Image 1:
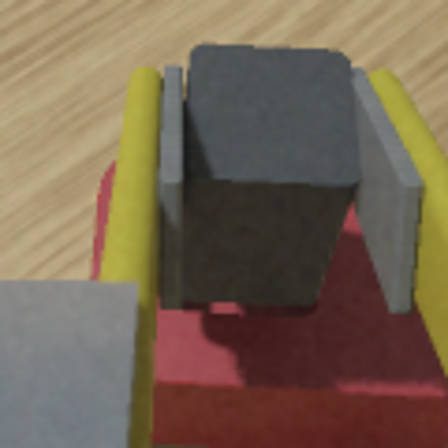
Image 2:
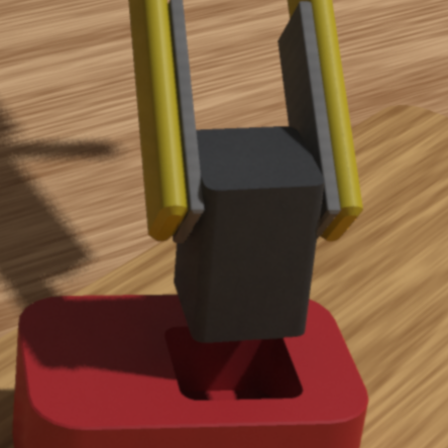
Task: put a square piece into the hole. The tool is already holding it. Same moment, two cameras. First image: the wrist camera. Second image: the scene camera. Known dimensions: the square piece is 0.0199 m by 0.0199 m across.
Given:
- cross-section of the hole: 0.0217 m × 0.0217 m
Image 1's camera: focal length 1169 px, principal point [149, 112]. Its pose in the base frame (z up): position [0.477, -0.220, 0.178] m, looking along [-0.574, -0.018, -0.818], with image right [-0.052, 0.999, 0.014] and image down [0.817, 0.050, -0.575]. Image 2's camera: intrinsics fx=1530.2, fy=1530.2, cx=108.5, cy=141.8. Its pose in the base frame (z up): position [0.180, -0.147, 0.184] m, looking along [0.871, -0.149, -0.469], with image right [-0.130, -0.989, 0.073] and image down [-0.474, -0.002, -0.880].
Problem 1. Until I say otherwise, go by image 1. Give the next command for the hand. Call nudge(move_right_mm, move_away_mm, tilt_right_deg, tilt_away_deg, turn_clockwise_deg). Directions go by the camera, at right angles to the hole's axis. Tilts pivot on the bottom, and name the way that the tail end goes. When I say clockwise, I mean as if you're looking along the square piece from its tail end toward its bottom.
nudge(0.2, 3.8, -2, -1, 2)
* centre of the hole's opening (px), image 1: [243, 247]
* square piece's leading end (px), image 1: [243, 239]
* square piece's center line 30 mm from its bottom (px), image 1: [272, 112]
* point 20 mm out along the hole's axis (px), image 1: [255, 175]
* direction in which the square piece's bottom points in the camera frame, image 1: [-0.05, 0.59, 0.81]
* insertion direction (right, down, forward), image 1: [-0.01, 0.57, 0.82]
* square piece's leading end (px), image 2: [237, 305]
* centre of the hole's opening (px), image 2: [232, 361]
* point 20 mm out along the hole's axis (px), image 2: [245, 265]
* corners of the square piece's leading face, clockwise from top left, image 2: [171, 276], [278, 270], [308, 336], [193, 343]
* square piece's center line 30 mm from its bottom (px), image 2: [252, 157]
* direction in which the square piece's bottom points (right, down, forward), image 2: [-0.04, 0.87, 0.49]
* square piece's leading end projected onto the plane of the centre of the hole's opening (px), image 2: [232, 348]
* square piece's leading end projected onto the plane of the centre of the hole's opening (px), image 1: [238, 270]

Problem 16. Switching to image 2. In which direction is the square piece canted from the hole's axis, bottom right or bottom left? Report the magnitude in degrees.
right, 1.6°

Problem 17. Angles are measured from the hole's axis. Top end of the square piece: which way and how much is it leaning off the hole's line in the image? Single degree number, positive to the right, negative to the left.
-1.6°

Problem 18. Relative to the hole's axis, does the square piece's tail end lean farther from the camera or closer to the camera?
closer

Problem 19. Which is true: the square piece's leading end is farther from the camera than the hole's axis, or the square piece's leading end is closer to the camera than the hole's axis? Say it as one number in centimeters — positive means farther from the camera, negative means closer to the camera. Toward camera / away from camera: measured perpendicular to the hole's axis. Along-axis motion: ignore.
0.38

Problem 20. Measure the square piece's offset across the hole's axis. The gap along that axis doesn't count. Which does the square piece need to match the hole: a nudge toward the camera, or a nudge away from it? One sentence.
It needs a nudge toward the camera.
